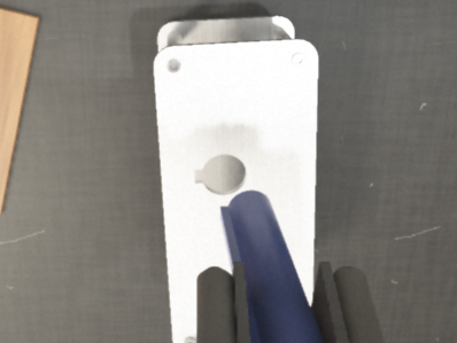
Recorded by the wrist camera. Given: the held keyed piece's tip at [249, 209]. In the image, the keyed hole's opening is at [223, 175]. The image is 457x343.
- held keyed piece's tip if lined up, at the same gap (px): [230, 211]
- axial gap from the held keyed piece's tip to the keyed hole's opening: 20.0 mm
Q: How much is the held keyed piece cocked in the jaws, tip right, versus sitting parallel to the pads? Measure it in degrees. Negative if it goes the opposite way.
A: -4.7
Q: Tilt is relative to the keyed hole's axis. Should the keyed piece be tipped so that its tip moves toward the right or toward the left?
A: Its tip should move toward the right.
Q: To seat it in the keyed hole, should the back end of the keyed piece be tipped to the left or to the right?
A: left
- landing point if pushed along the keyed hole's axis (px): [241, 173]
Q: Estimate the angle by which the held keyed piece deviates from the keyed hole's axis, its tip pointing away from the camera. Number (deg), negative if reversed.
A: -2.6
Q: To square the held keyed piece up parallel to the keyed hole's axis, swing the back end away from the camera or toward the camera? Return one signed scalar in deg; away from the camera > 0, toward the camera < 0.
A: -2.6
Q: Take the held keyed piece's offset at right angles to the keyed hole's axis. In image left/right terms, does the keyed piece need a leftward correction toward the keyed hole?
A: Yes
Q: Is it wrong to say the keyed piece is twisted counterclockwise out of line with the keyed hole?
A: Yes
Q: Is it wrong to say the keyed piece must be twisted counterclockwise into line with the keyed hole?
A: No
